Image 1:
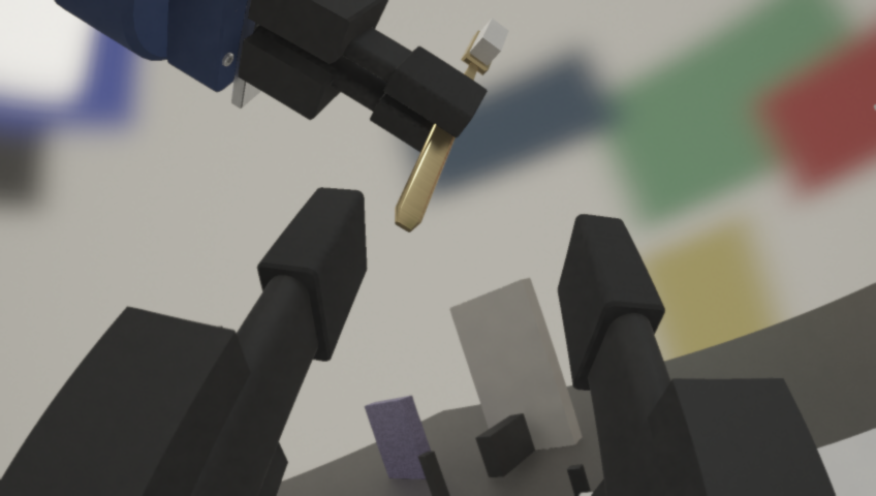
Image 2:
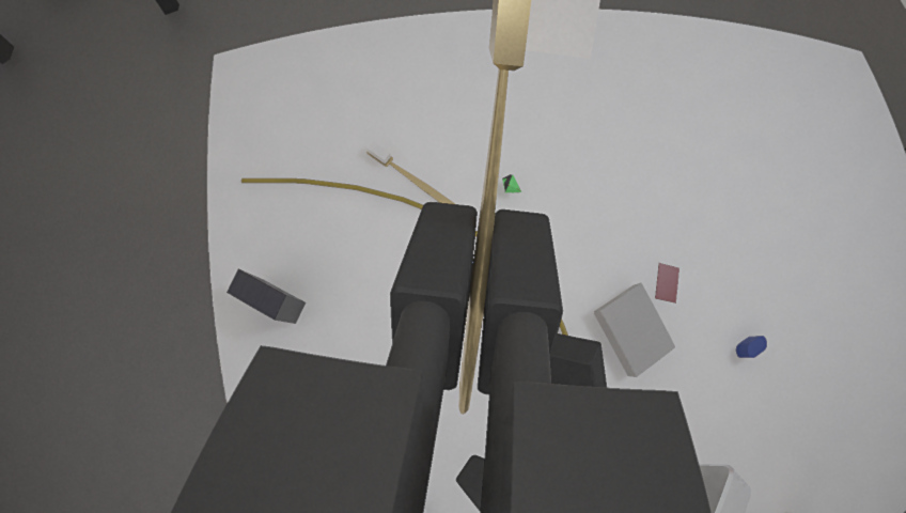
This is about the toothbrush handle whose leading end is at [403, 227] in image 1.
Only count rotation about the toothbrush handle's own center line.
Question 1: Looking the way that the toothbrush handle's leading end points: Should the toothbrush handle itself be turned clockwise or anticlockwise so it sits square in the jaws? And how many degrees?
Clockwise, 5°
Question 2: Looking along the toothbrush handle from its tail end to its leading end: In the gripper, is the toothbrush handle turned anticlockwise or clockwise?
Anticlockwise
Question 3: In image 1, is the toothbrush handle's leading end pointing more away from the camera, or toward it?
Toward
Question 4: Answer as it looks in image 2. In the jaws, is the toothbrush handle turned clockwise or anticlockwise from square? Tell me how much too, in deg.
Anticlockwise, 5°
